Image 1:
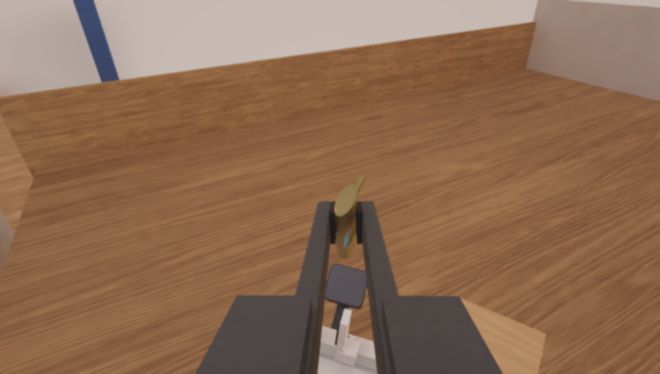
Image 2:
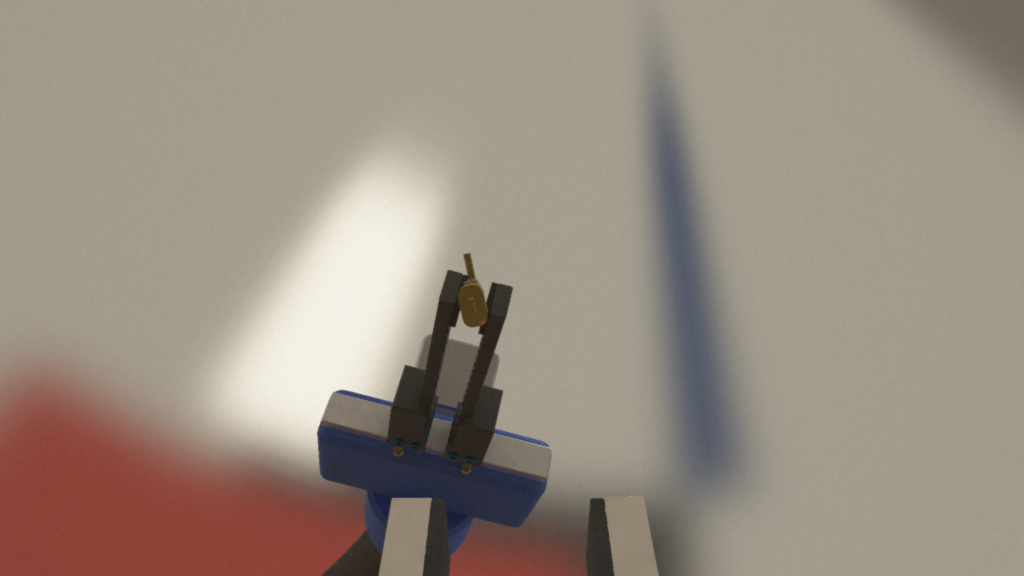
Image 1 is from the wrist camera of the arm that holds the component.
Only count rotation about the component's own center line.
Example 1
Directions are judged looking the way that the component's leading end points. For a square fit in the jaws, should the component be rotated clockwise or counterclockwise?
counterclockwise
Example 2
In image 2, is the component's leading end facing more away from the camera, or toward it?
toward
